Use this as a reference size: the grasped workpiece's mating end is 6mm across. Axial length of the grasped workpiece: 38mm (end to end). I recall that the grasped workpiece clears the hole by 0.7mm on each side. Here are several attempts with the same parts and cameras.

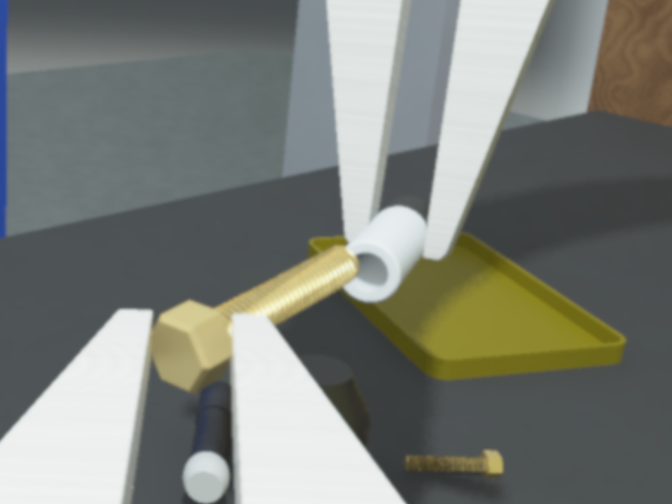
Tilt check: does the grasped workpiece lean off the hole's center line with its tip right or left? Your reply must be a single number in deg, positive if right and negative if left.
17
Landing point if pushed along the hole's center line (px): (377, 228)

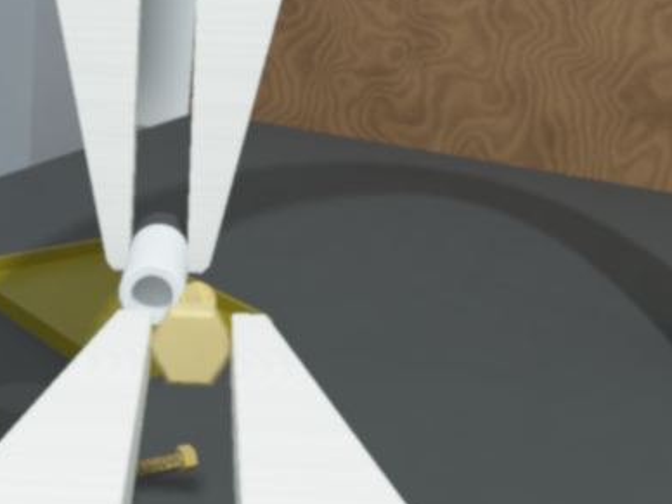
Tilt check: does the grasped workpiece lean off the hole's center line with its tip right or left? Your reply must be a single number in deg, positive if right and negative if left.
2
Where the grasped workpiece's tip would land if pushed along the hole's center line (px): (198, 284)

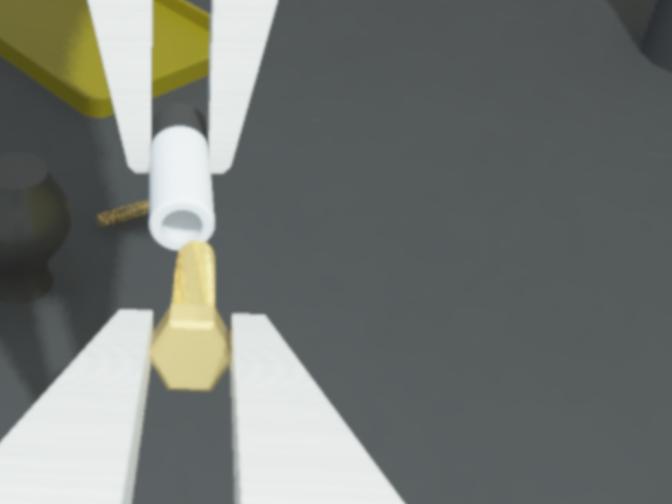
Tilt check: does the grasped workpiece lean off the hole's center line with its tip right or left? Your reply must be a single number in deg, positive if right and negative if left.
2
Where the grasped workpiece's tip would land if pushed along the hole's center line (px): (193, 209)

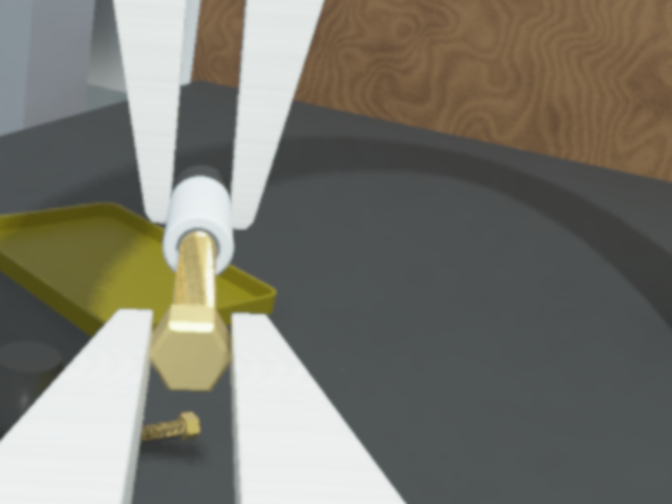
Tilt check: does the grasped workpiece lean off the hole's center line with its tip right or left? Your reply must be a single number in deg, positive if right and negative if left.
0
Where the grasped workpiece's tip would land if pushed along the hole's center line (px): (198, 248)

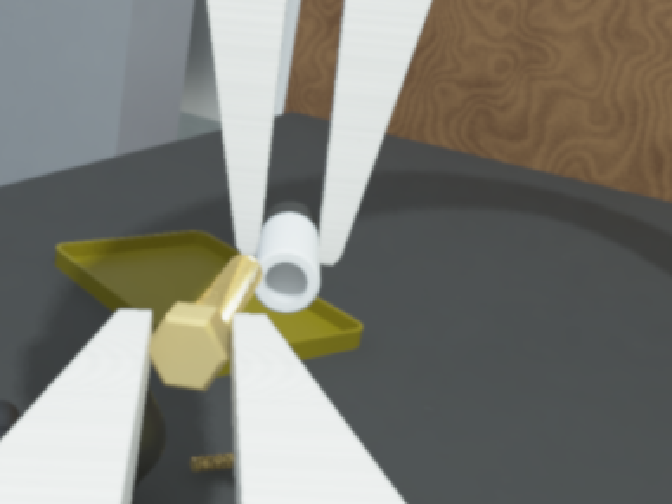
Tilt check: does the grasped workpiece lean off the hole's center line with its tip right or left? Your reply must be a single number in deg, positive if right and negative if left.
8
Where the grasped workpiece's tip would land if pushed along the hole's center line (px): (248, 258)

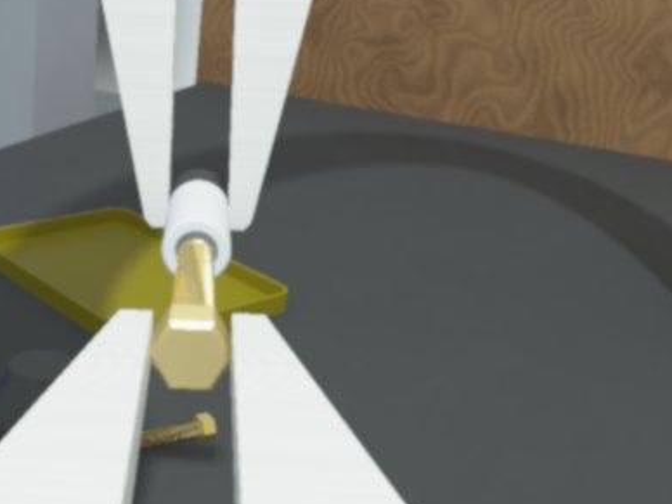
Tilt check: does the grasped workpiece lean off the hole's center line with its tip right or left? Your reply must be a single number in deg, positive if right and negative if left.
0
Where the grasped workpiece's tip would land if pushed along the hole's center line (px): (196, 251)

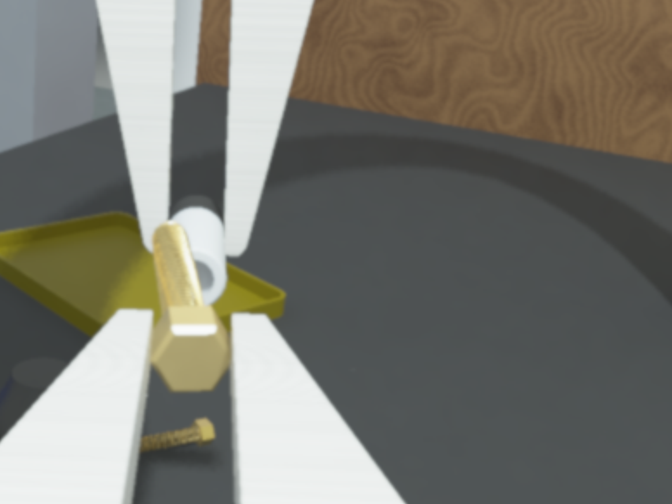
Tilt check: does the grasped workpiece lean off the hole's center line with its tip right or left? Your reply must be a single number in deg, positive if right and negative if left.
-7
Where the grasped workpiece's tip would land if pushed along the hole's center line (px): (171, 220)

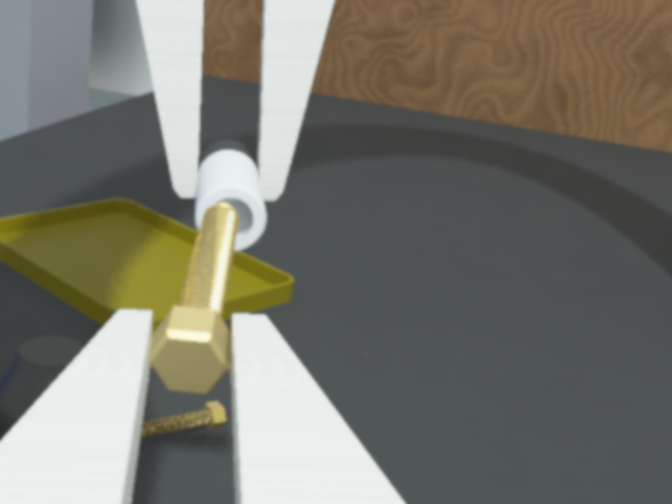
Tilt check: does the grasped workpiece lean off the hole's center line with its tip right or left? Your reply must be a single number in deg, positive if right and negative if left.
8
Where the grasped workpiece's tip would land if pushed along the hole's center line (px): (221, 217)
